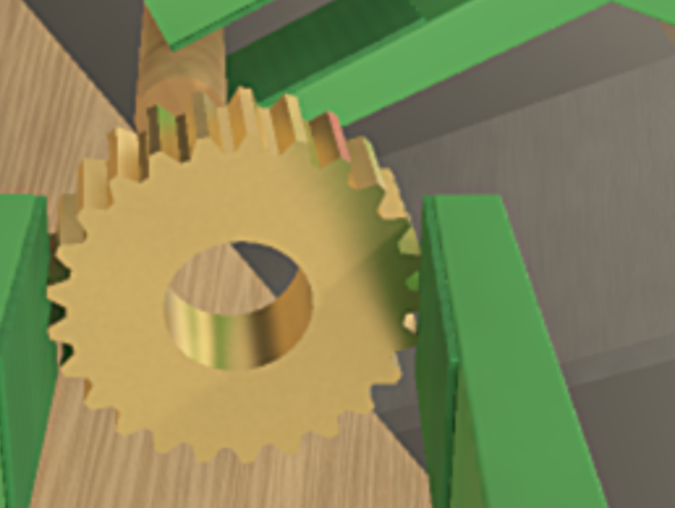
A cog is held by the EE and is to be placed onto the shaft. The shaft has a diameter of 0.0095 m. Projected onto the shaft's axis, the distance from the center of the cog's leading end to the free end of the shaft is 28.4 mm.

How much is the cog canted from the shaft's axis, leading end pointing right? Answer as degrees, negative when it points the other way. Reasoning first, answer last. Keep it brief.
Leading end at (231, 254)
10 mm back along its center line: (239, 312)
If it were straight, that would be at (233, 312)
The difference has a component of 6.4 px right
At about 12.02 px/mm, that's 6.4 / 12.02 = 0.5 mm
Its back end leans asin(0.5 / 10) = 3° that way, so its leading end points left
Final answer: -3

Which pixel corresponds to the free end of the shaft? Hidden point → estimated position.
(181, 119)

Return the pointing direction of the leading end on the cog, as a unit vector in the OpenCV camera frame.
[-0.09, -0.46, 0.88]

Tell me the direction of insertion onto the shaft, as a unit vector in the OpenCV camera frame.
[-0.04, -0.46, 0.89]

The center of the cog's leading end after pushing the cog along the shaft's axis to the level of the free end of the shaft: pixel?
(226, 120)
